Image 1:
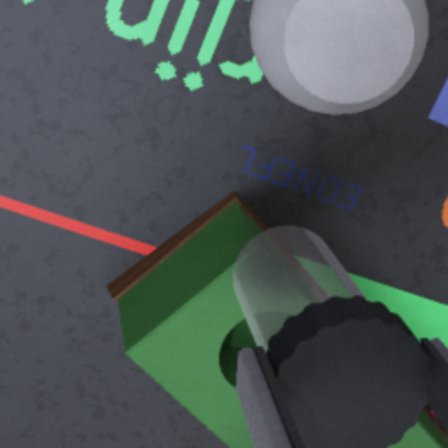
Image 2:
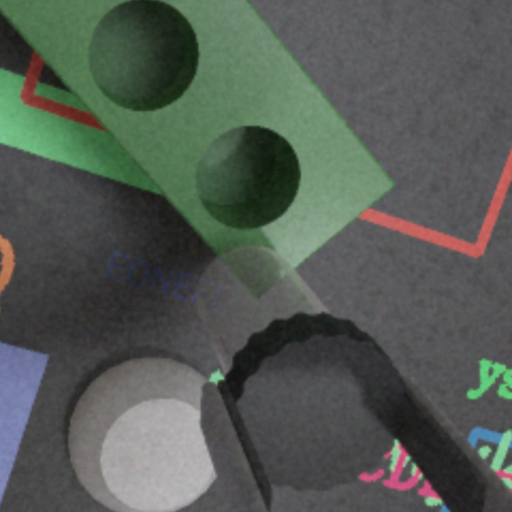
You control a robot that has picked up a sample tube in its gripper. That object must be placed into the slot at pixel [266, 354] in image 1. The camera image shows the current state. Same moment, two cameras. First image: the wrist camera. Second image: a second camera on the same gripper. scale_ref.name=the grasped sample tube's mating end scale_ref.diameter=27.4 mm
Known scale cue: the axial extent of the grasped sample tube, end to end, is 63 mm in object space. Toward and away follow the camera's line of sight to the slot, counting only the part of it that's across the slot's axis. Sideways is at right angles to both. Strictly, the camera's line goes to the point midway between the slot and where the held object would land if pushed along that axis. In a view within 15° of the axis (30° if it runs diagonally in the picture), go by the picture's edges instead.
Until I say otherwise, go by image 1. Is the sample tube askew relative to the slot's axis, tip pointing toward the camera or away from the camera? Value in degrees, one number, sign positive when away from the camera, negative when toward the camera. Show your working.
If it were straight, the sample tube would be seen about 29° from end-on
It's seen about 26° from end-on
Its rear end leans 29 - 26 = 3° toward the camera, so its tip points away from the camera
Answer: 3

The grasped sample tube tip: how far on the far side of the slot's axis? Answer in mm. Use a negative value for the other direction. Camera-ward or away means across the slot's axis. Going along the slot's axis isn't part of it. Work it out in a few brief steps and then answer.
Image 1: tip at (283, 273), slot at (266, 354)
Image 2: tip at (246, 293), slot at (248, 178)
Let g be the gap along the axis, d the offset away from image 1's camera, and s the offset to the right in image 1
s ≈ 14.0 mm
In image 1 it looks -17.8 mm out along the axis: 0.55 g + 0.83 d - 0.04 s = -17.8
In image 2 it looks 21.2 mm out along the axis: 0.29 g - 0.9 d - 0.32 s = 21.2
Solving: g = 7.9 mm, d = -26.0 mm
Answer: -26.0
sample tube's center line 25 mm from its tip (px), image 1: (305, 313)
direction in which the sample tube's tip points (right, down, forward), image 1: [-0.09, -0.30, 0.95]
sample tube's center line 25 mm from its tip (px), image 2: (270, 332)
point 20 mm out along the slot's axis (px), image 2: (265, 194)
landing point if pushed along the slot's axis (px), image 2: (240, 283)
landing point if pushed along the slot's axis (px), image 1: (276, 261)
